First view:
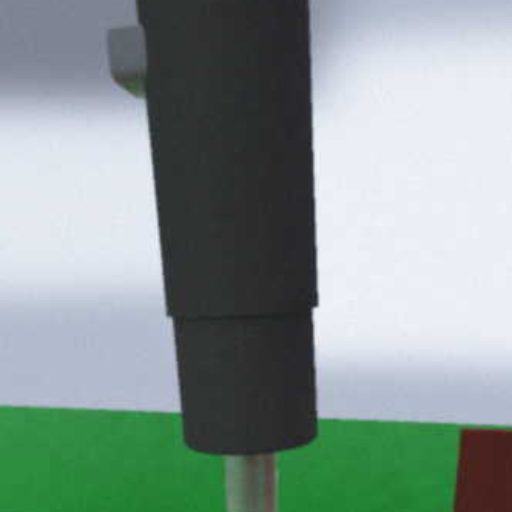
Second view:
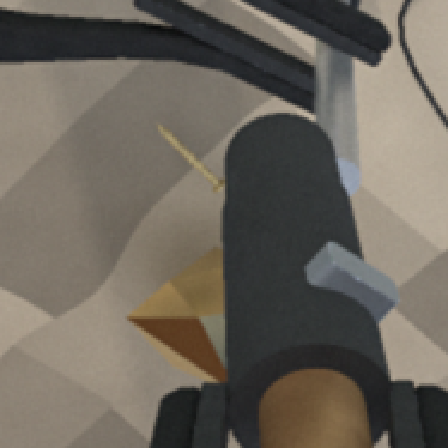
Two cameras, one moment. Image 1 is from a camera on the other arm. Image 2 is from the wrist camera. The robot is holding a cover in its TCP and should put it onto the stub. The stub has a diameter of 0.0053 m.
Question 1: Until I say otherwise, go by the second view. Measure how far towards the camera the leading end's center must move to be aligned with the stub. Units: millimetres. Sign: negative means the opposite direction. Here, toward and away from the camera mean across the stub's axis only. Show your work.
The second view: leading end at (280, 161), stub at (337, 179)
The first view: leading end at (251, 440), stub at (250, 439)
Let g be the gap along the axis, d the offset away from the second view's camera, and s the offset to the right in the second view
s ≈ -6.4 mm
In the second view it looks -2.1 mm out along the axis: 0.5 g + 0.86 d + 0.04 s = -2.1
In the first view it looks -0.1 mm out along the axis: 0.96 g + 0.14 d + 0.26 s = -0.1
Solving: g = 2.1 mm, d = -3.4 mm
=> -3.4
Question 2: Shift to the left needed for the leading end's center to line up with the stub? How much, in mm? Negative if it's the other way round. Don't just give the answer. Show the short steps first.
Leading end at (280, 161), stub at (337, 179)
Gap along the axis ≈ 2.1 mm
Pushed straight on, it lands at (280, 151)
Its miss has a component of 57.4 px to the left
Scale that way ≈ 9.01 px/mm
Offset = 57.4 / 9.01 = 6.4 mm
=> -6.4
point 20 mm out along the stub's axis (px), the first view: (246, 225)
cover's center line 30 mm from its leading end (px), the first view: (226, 60)
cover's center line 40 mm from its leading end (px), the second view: (312, 414)
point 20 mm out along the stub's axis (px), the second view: (340, 283)
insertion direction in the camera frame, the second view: [-0.02, -0.47, 0.88]
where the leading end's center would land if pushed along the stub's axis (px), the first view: (251, 462)
